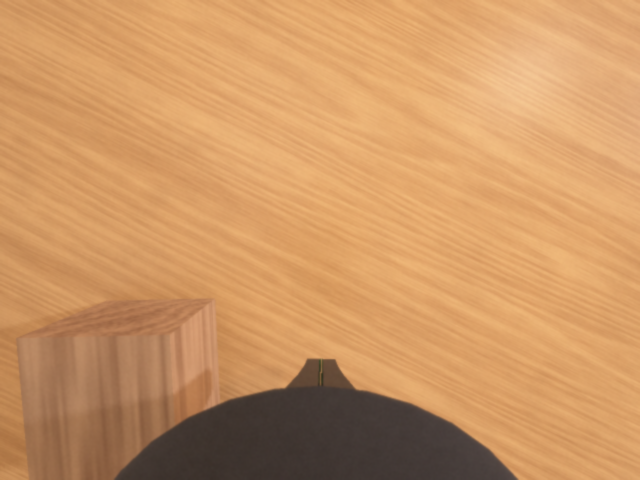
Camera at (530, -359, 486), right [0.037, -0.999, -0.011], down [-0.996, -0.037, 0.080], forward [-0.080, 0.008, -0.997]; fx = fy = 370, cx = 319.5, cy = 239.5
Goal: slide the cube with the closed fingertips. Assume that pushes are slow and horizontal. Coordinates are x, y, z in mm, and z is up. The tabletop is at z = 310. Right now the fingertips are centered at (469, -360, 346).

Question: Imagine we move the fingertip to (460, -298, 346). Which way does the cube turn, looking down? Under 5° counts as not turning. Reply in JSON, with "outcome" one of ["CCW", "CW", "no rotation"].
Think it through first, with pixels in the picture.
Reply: The push goes from (321, 368) to (161, 382).
In the picture, it goes mostly left.
The center of mass is at (136, 376). Projected to the push's height, it's at (124, 388).
The push's line passes through the center of mass.
Pushing left, through the center of mass, slides it with almost no turn.
Answer: {"outcome": "no rotation"}
